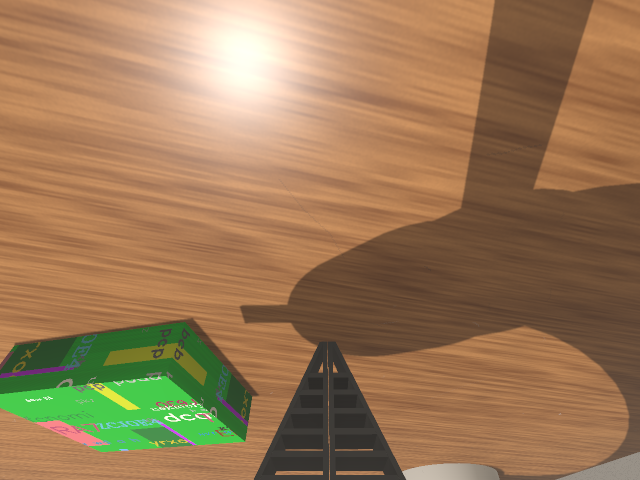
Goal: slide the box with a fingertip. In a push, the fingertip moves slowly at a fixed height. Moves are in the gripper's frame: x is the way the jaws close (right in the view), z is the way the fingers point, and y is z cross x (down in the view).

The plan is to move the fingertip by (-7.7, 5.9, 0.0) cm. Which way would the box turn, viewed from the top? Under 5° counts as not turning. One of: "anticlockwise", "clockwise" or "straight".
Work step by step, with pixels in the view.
The push goes from (327, 349) to (175, 410).
In the view, it goes mostly left.
The center of mass is at (137, 396).
The push's line passes below the center of mass.
Pushing left, below the center of mass, turns it clockwise.
Answer: clockwise
